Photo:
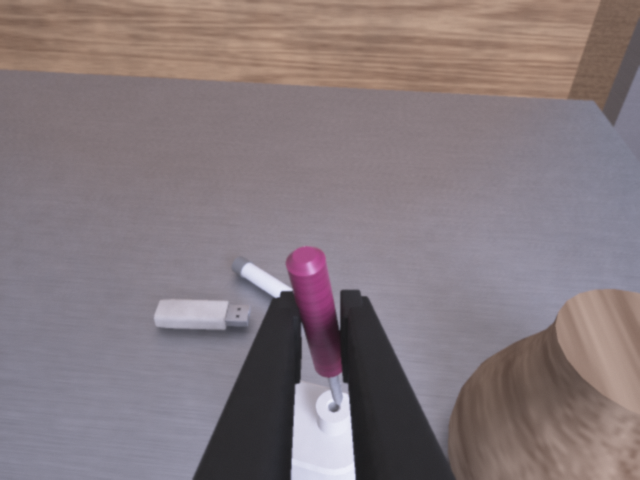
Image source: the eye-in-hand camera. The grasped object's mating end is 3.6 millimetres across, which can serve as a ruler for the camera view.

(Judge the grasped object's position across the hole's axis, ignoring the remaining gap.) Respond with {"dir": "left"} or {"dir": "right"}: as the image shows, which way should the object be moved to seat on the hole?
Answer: {"dir": "left"}
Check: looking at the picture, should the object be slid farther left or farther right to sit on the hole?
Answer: Farther left
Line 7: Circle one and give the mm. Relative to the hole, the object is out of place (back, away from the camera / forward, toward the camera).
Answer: Forward, toward the camera, 4 mm
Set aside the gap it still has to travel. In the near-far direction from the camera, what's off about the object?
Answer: It's too near the camera.
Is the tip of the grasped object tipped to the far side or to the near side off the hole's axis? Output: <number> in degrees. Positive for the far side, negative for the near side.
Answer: 1
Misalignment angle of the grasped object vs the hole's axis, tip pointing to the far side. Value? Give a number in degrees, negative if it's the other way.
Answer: 1
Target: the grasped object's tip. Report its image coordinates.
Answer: (339, 405)
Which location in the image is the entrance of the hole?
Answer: (333, 406)
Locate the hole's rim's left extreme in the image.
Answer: (327, 405)
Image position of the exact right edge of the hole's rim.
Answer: (339, 406)
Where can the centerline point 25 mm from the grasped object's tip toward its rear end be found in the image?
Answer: (330, 365)
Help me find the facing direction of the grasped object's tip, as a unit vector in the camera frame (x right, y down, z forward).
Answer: [0.14, 0.70, 0.70]
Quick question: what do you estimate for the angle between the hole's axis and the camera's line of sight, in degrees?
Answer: 28
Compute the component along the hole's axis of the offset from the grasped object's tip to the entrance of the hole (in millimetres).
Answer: 9
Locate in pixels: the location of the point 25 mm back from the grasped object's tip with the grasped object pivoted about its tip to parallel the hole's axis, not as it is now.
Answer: (341, 364)
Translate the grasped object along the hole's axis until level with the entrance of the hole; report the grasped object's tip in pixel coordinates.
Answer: (339, 417)
